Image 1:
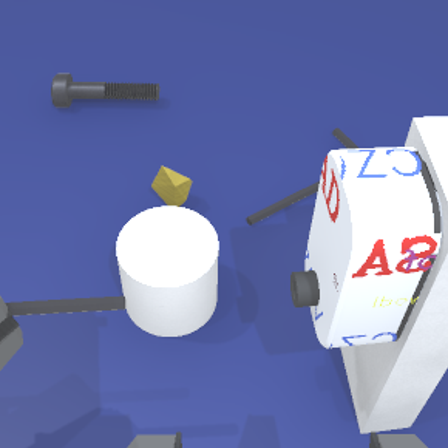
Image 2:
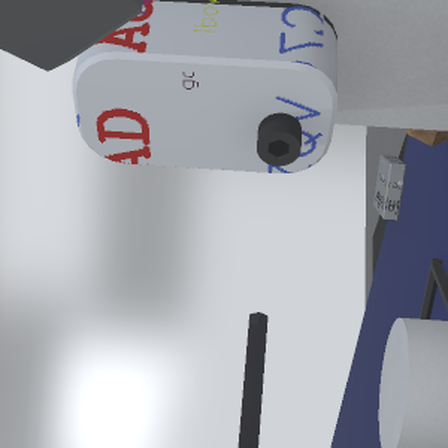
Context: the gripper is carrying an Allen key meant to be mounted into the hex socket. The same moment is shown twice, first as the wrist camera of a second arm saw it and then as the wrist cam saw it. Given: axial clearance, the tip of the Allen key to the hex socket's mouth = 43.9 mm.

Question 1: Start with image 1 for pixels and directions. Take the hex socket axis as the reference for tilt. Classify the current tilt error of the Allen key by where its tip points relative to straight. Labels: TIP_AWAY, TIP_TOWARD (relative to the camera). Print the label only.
TIP_TOWARD
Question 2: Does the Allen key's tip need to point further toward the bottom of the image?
No
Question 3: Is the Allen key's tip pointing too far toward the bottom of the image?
Yes
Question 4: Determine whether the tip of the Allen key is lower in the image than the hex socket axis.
No
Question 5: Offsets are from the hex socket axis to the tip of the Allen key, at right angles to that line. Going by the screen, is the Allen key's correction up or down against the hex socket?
The correction is down on the screen.
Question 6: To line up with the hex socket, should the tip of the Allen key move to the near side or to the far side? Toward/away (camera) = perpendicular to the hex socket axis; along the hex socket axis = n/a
Far side
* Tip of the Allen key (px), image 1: (125, 302)
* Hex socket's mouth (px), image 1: (294, 289)
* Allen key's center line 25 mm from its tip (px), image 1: (29, 308)
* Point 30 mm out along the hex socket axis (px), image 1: (179, 301)
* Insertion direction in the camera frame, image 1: [0.99, -0.12, 0.09]
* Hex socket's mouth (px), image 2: (278, 149)
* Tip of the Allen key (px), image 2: (258, 316)
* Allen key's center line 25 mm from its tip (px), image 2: (248, 440)
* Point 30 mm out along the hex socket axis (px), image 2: (273, 259)
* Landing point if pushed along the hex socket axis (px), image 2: (268, 149)
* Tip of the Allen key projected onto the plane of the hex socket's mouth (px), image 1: (294, 285)
